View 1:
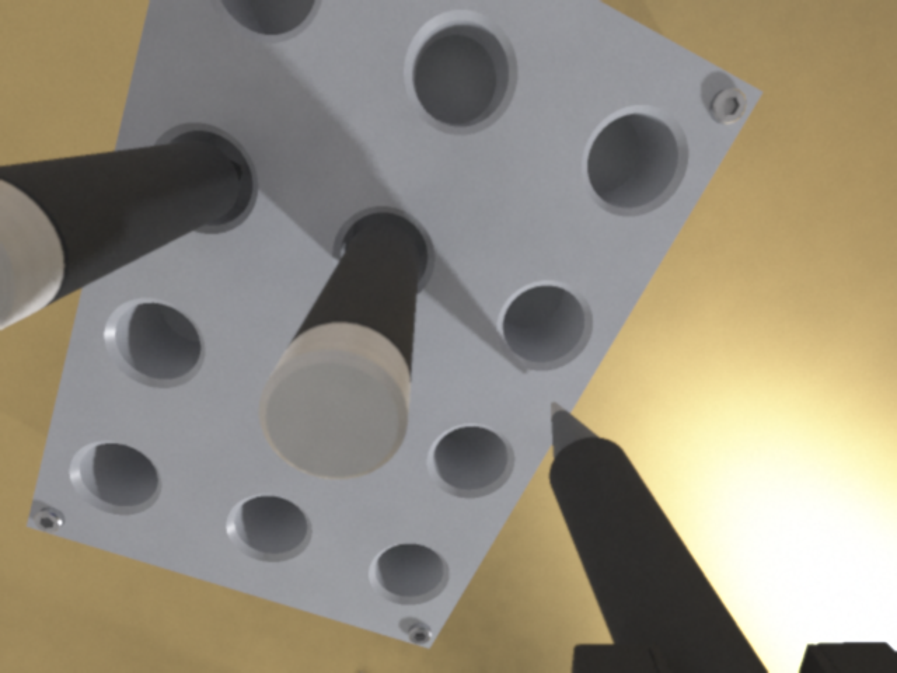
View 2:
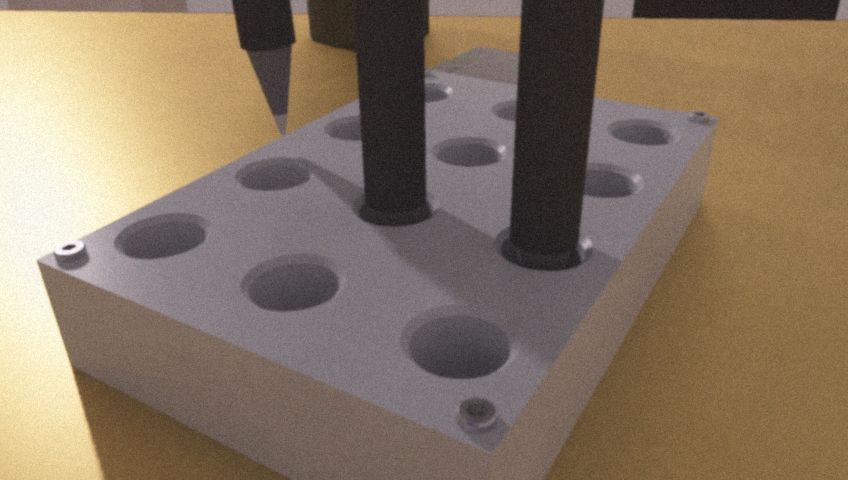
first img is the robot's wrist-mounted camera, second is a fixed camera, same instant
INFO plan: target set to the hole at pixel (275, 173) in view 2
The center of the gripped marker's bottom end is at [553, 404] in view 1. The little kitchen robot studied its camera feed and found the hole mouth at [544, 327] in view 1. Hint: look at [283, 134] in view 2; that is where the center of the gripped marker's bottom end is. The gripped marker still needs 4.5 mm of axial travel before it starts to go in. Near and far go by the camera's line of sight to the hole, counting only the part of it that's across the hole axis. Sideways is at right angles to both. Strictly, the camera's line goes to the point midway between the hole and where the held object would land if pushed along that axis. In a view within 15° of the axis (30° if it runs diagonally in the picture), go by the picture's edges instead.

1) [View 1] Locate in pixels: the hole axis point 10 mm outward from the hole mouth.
[553, 343]

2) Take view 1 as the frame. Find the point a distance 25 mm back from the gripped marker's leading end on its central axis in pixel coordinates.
[584, 464]

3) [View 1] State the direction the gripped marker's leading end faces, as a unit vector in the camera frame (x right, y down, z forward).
[-0.08, -0.37, 0.93]

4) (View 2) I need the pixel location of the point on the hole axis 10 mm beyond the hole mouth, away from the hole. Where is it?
[271, 140]

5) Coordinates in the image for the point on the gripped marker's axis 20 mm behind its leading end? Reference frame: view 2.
[272, 70]

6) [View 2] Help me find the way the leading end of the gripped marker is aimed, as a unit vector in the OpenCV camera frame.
[0.06, 0.87, 0.49]

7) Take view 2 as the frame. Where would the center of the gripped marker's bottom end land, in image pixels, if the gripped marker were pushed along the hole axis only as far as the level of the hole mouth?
[285, 148]

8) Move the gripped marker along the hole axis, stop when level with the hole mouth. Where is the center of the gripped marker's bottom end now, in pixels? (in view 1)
[550, 396]

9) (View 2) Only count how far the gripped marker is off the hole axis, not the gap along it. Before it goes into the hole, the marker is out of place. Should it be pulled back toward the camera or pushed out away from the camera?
Pulled back

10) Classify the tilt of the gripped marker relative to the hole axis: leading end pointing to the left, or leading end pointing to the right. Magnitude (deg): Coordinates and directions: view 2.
Right, 3°

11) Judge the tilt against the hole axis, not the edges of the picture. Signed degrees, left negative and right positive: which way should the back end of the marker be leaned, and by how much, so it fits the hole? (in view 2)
+3°

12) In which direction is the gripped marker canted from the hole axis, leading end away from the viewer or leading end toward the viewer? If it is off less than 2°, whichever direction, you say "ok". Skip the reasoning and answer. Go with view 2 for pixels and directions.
ok
